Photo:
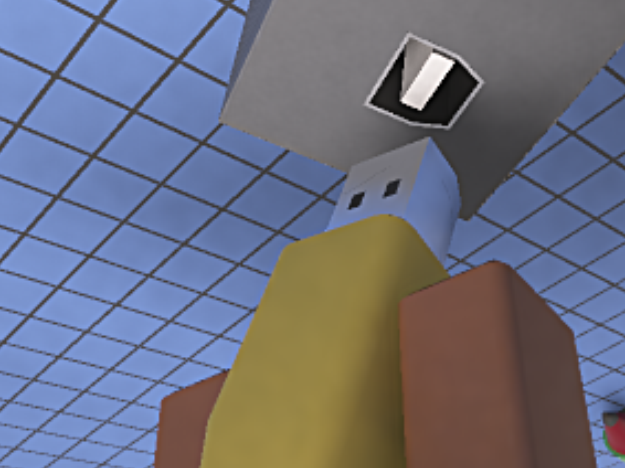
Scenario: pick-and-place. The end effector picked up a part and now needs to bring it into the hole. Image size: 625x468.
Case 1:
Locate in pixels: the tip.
(413, 181)
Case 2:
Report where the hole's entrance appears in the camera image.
(426, 88)
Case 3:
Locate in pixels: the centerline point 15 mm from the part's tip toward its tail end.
(370, 309)
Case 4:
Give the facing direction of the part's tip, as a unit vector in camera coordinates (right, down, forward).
[0.25, -0.75, 0.61]
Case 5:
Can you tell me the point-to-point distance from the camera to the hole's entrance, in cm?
8.7 cm
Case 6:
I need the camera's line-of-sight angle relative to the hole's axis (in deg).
40
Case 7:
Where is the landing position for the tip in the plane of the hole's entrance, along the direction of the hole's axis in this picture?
(419, 98)
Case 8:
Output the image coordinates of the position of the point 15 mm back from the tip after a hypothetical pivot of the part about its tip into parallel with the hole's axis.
(401, 321)
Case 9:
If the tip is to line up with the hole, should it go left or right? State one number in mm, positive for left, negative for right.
-0.5
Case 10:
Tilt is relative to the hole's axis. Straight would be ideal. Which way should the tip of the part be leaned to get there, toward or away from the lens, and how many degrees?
Toward the lens, 3°
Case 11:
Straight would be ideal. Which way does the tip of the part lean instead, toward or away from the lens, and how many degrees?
Away from the lens, 3°
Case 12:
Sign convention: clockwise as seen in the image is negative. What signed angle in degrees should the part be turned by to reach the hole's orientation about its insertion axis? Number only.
30
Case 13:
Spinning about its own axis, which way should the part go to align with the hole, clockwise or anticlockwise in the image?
It should go anticlockwise.
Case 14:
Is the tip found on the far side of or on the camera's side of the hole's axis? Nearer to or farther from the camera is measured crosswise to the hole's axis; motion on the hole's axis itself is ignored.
Far side
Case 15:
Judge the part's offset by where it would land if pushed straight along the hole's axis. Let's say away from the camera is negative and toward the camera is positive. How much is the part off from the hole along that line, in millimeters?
-1.2 mm
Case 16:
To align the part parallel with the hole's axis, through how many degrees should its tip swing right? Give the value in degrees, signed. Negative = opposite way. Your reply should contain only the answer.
-9
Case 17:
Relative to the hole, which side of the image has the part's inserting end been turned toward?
Right
